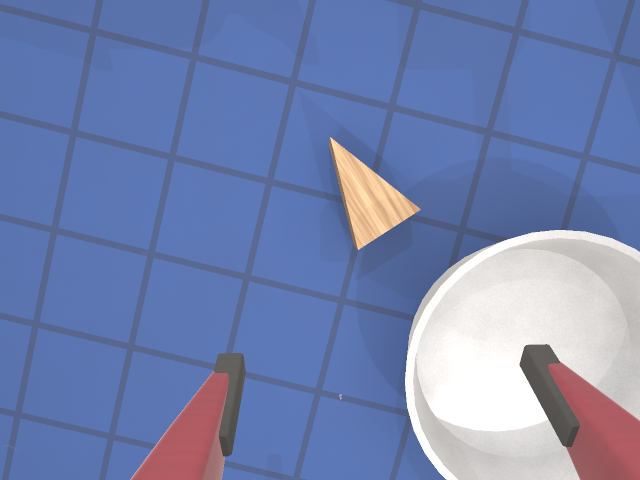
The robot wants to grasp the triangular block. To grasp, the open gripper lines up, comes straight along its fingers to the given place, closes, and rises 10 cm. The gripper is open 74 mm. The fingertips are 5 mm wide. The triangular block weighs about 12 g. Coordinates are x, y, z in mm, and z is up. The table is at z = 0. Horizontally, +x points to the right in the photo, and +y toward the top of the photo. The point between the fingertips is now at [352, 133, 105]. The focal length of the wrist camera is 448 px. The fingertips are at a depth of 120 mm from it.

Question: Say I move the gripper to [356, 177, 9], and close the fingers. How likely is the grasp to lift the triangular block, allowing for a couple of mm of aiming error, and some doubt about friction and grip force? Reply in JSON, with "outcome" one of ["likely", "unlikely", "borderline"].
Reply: {"outcome": "likely"}

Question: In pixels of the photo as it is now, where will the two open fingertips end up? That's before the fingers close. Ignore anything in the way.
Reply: [285, 199] and [442, 195]

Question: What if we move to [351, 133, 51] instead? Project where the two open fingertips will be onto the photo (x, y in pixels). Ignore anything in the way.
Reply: [265, 312] and [456, 307]

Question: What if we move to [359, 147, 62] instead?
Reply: [281, 283] and [487, 277]
